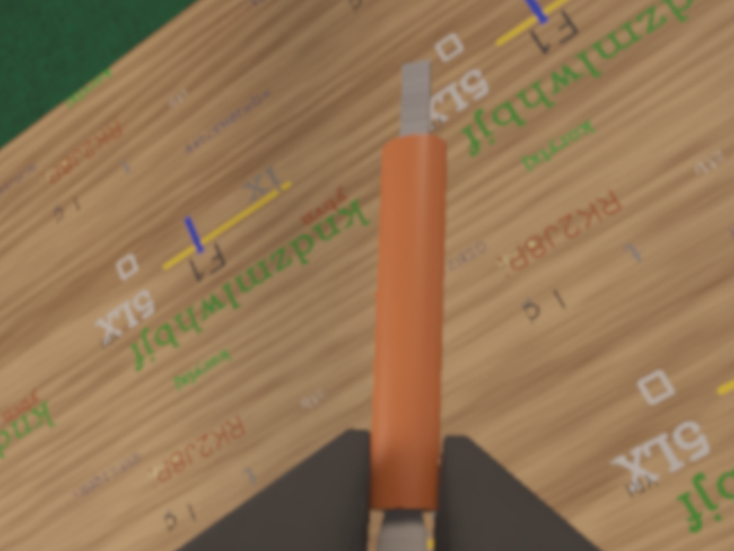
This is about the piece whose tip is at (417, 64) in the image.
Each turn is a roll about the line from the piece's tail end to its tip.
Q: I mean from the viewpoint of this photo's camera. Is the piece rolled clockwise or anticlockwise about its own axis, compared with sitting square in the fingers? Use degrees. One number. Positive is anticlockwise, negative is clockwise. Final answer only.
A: +19.5
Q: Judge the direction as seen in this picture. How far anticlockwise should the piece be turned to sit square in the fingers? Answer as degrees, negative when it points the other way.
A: -19.5
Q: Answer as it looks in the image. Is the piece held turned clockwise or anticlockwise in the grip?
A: anticlockwise
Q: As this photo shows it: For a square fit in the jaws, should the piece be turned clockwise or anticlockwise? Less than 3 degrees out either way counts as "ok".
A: clockwise
